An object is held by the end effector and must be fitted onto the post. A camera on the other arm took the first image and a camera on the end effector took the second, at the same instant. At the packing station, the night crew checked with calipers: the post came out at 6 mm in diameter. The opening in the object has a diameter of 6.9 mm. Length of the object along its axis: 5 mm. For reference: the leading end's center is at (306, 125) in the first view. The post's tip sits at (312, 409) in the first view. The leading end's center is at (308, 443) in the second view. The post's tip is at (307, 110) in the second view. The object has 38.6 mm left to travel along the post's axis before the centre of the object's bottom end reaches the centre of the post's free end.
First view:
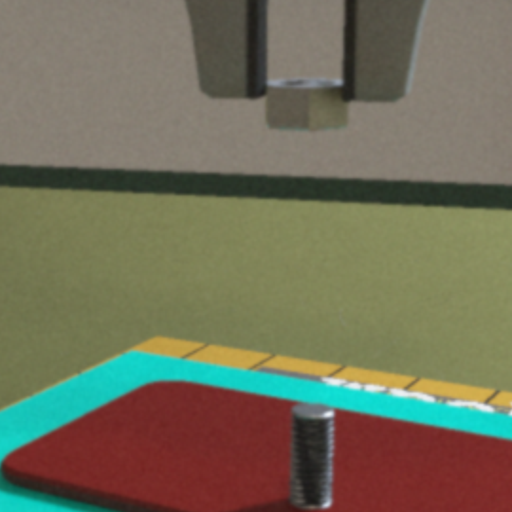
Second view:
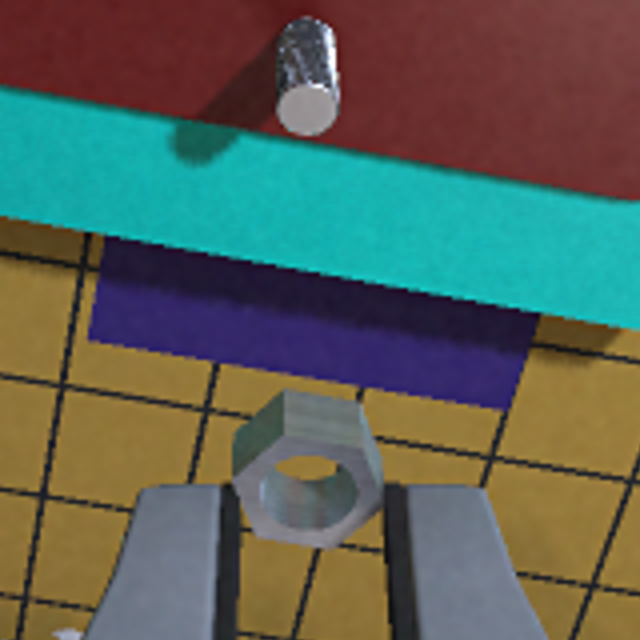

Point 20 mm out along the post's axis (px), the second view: (309, 232)
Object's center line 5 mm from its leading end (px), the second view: (308, 492)
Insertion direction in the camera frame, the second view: [0.03, -0.42, 0.91]
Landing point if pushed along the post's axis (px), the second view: (304, 162)
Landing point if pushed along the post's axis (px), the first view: (300, 422)
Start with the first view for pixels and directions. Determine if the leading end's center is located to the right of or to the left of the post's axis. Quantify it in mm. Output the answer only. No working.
1.6 mm left
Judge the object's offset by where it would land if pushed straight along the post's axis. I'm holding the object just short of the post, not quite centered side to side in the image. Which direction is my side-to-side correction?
Rightward.
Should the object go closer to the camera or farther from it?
Farther
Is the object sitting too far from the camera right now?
No
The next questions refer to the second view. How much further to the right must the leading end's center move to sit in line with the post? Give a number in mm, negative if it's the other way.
0.3
